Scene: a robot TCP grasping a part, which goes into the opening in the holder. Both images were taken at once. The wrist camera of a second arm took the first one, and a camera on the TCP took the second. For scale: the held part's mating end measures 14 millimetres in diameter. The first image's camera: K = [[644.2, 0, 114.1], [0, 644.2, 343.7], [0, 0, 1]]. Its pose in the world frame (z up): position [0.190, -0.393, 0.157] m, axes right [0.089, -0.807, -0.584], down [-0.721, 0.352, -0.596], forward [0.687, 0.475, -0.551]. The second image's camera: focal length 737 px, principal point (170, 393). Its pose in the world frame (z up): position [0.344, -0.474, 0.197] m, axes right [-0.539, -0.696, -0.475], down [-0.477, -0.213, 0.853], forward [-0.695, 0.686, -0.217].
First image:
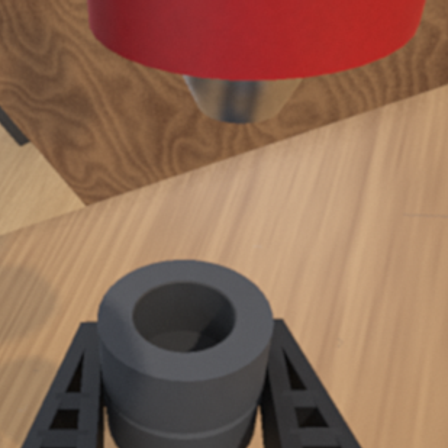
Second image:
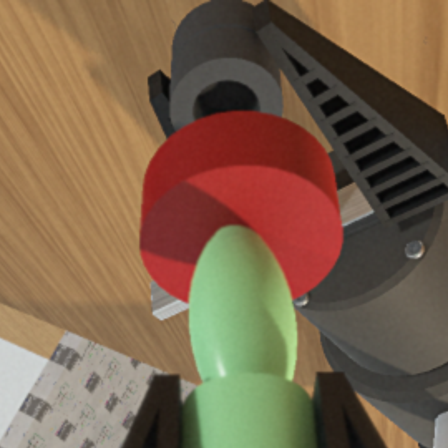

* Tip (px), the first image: (239, 103)
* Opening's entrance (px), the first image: (184, 314)
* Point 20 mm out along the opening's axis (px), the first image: (188, 191)
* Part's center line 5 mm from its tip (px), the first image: (243, 60)
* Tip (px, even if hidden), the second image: (236, 156)
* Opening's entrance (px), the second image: (226, 110)
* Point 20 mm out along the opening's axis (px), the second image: (228, 172)
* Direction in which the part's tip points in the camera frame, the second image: [0.02, -0.83, 0.55]
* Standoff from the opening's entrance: 27 mm
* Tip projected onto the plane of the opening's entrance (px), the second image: (232, 70)
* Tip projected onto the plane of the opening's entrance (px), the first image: (223, 279)

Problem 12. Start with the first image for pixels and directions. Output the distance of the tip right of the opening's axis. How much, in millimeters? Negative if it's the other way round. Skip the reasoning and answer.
+5

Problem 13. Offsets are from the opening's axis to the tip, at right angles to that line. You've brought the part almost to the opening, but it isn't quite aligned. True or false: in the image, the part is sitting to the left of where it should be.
False

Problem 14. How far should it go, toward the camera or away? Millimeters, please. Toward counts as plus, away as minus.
+8 mm
